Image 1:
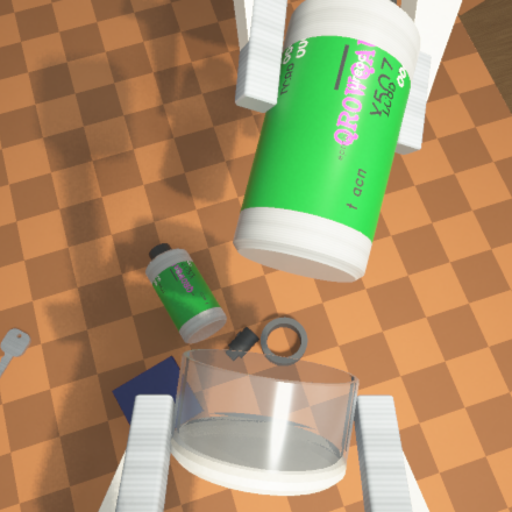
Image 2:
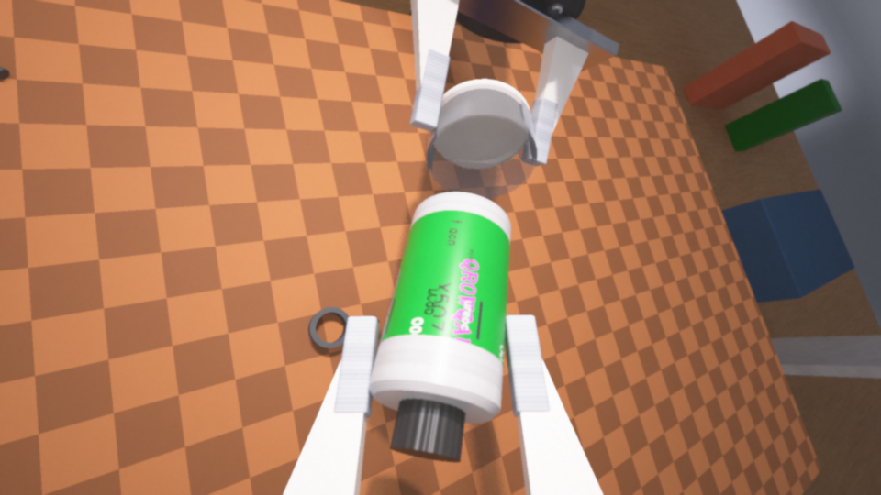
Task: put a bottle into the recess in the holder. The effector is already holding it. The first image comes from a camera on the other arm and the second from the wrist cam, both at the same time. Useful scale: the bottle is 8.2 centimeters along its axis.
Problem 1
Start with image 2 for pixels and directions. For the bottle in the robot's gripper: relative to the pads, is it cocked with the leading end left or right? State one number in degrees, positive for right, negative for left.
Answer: 9
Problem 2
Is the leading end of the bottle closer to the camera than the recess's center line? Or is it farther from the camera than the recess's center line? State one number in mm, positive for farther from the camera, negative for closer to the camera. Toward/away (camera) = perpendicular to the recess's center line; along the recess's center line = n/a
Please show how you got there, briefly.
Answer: Image 2: leading end at [462, 223], recess at [481, 162]
Image 1: leading end at [296, 266], recess at [270, 364]
Let g be the gap along the axis, d the offset away from image 2's camera, and s the offset to the right in image 2
s ≈ -8.2 mm
In image 2 it looks 23.3 mm out along the axis: 0.65 g + 0.76 d + 0.03 s = 23.3
In image 1 it looks 28.9 mm out along the axis: 0.99 g + 0.11 d - 0.07 s = 28.9
Solving: g = 27.8 mm, d = 7.2 mm
Final answer: 7.2
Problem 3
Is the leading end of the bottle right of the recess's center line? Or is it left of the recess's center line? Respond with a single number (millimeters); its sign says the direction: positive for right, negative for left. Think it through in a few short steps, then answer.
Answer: Leading end at [462, 223], recess at [481, 162]
Gap along the axis ≈ 27.7 mm
Pushed straight in, it lands at [462, 175]
Its miss has a component of 18.7 px left
Scale that way ≈ 2.29 px/mm
Offset = 18.7 / 2.29 = 8.2 mm
Final answer: -8.2
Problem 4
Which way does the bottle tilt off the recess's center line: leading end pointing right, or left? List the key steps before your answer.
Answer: Leading end at [462, 223]
50 mm back along its center line: [442, 341]
If it were straight, that would be at [461, 343]
The difference has a component of 18.1 px left
At about 3.11 px/mm, that's 18.1 / 3.11 = 5.8 mm
Its back end leans asin(5.8 / 50) = 7° that way, so its leading end points right
Final answer: Right
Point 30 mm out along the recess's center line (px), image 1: [287, 253]
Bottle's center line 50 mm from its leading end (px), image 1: [337, 101]
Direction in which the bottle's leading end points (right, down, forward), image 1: [-0.25, 0.97, -0.03]
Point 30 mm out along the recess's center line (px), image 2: [482, 215]
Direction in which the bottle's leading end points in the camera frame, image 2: [0.16, -0.80, 0.58]
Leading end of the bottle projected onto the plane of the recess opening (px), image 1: [282, 361]
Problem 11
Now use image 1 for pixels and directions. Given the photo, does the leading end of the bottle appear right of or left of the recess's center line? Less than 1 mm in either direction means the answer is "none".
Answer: Right
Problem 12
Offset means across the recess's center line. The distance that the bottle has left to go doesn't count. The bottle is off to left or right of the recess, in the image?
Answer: Right
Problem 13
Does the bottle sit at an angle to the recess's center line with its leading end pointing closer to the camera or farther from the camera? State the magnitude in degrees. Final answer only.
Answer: Closer, 3 degrees
